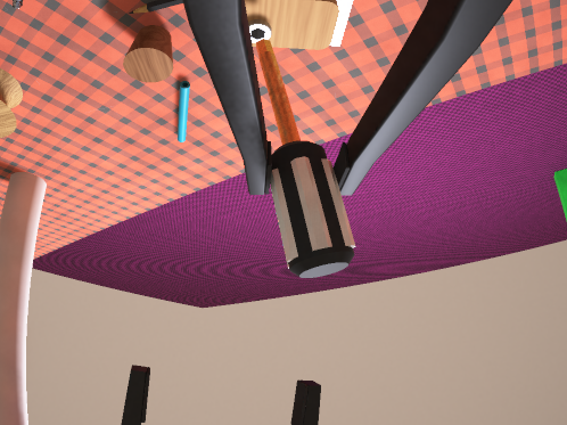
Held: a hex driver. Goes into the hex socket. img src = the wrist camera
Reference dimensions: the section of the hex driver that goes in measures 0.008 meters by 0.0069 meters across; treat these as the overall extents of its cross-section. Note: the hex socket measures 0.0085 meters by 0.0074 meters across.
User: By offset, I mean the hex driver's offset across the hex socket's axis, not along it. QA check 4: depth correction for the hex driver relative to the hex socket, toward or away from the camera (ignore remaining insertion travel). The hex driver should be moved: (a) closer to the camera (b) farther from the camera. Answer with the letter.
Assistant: b

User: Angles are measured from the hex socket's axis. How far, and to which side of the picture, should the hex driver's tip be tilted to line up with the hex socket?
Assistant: 10° to the right

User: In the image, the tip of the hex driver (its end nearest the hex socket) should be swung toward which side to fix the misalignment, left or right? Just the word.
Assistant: right

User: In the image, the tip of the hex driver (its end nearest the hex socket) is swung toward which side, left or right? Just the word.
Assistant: left

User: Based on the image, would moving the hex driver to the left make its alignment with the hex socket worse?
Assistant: No
